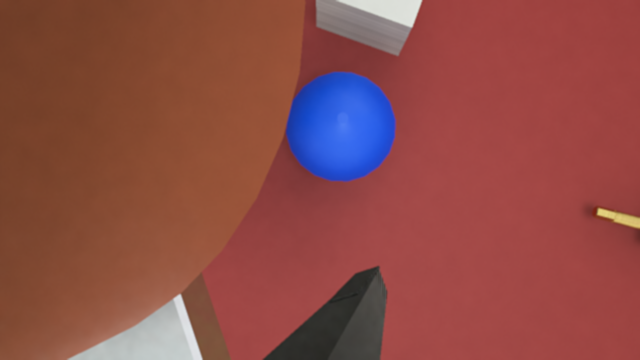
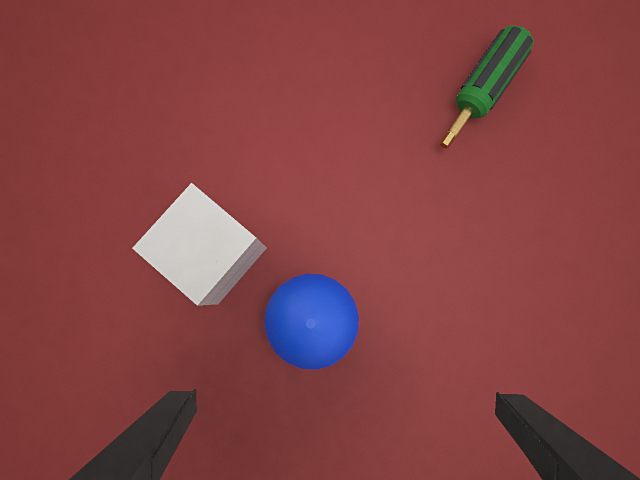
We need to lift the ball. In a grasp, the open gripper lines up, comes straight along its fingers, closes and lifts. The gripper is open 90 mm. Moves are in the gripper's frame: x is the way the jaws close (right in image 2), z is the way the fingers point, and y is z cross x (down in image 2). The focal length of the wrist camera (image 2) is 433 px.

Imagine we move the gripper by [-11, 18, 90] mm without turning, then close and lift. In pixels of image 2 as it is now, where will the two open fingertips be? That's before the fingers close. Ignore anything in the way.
[226, 346] and [402, 348]

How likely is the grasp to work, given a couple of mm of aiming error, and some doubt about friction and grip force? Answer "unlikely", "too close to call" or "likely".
unlikely
